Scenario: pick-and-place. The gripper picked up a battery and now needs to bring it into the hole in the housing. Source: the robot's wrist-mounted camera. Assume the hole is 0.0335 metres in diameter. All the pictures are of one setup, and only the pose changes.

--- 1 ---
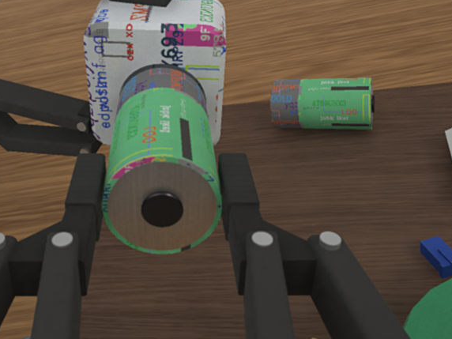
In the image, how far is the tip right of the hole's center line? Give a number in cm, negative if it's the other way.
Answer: 0.01
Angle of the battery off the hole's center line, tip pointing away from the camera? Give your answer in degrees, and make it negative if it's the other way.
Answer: 8
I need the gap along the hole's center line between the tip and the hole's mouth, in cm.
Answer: 0.41 cm

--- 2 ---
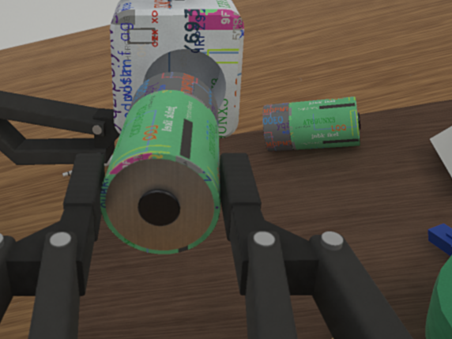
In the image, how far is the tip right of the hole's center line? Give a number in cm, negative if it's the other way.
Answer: -0.46
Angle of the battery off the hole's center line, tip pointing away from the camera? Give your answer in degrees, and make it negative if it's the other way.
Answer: 1
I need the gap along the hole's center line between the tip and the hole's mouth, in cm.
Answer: 1.52 cm

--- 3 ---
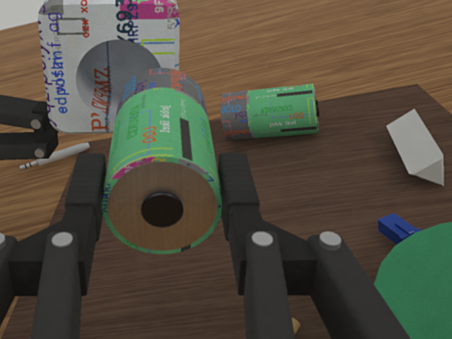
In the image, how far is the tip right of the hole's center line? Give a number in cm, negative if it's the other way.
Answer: 1.59
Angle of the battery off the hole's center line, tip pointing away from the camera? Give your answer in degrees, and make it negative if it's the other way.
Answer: -1
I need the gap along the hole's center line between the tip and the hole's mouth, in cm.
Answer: 0.82 cm

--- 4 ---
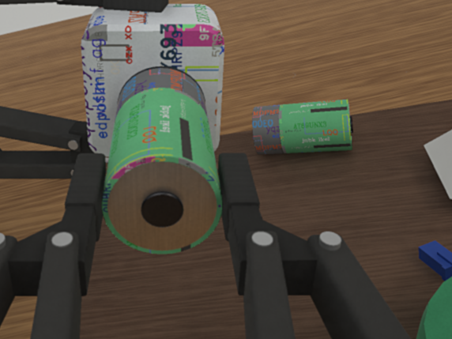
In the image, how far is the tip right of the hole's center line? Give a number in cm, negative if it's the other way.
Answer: 0.00
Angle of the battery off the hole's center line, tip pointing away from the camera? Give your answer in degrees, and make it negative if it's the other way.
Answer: 0
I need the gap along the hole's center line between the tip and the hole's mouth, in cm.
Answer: 0.10 cm

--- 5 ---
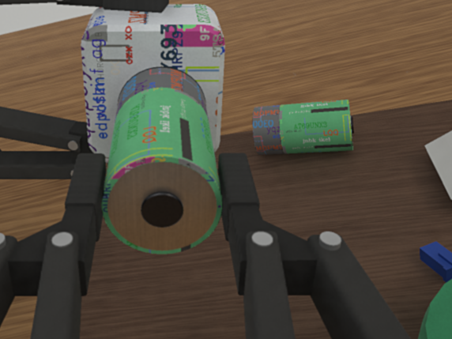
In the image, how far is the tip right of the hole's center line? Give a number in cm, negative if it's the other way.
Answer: 0.00
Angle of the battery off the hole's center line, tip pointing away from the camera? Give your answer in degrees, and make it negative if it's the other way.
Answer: 0
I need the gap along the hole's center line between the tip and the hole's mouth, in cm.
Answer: 0.02 cm

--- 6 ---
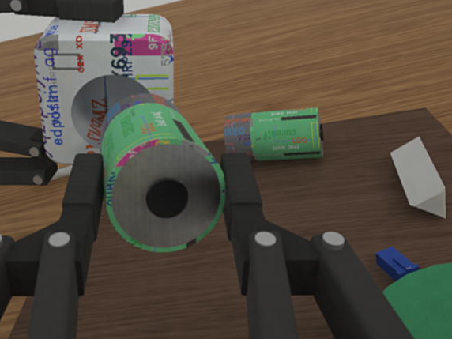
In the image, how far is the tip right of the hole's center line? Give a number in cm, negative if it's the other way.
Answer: 1.21
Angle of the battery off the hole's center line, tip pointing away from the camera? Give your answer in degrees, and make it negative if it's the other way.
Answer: 14
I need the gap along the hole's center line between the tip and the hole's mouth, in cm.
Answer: 0.59 cm

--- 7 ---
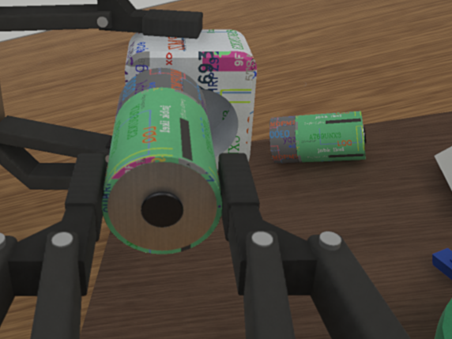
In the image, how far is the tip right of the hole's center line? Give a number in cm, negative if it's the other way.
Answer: -1.34
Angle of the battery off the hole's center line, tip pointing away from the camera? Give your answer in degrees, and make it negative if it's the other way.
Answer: 0
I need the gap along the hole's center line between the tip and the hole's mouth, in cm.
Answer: 1.19 cm

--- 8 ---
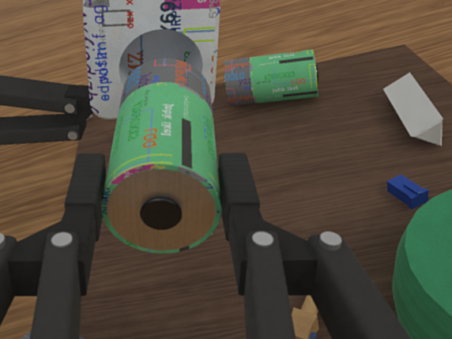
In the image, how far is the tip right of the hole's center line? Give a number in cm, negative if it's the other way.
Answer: -0.08
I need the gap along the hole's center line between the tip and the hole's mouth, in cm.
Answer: 1.69 cm
